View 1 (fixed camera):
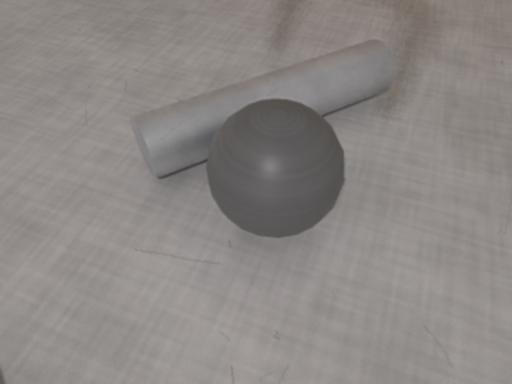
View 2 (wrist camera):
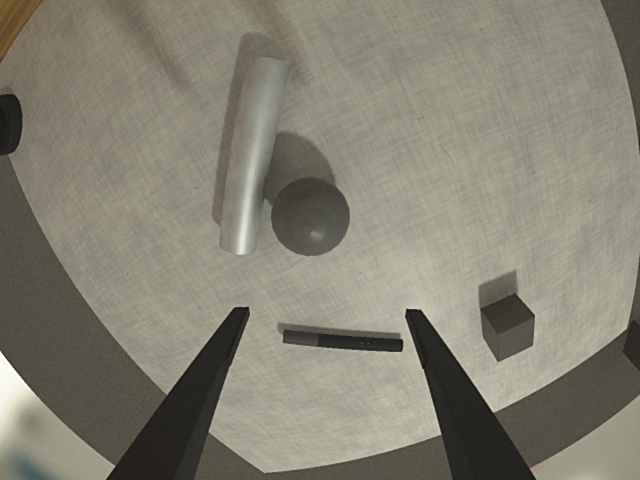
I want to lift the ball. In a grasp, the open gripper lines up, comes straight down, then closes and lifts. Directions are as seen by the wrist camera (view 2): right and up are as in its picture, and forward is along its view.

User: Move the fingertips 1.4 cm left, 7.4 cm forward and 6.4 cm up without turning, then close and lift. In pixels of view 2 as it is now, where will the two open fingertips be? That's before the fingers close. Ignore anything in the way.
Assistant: (253, 204) and (360, 204)

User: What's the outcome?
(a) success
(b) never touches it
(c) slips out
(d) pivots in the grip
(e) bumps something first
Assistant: c

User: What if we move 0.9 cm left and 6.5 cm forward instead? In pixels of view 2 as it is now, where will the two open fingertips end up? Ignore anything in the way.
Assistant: (258, 289) and (369, 291)

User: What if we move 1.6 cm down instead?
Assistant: (251, 339) and (403, 341)

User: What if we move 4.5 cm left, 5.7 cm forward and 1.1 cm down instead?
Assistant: (208, 304) and (318, 309)

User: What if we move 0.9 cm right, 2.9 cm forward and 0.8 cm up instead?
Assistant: (274, 286) and (405, 287)
